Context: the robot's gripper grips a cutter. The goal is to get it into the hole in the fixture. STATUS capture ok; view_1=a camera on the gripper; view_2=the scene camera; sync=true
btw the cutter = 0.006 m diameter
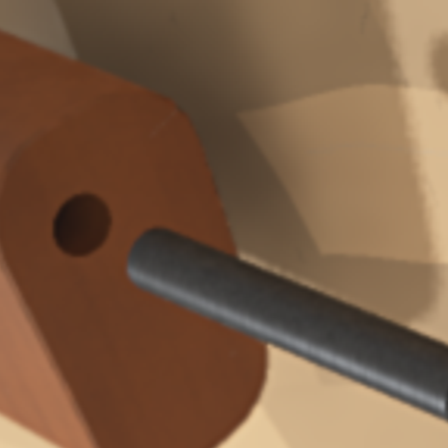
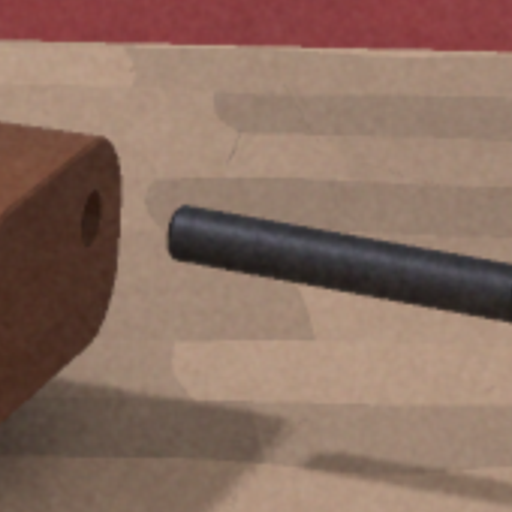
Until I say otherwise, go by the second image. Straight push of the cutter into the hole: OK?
Yes. It's lined up and straight, so push it straight in.
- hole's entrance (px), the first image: (82, 225)
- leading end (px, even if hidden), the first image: (150, 256)
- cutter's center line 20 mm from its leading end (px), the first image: (317, 327)
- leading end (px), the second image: (174, 231)
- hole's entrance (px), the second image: (91, 218)
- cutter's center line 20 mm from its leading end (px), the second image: (361, 265)
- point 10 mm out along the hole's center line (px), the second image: (182, 232)
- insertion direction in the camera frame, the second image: [-0.87, -0.14, 0.48]
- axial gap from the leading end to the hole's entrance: 9.1 mm
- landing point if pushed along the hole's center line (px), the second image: (91, 218)
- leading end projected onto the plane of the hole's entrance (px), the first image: (82, 225)
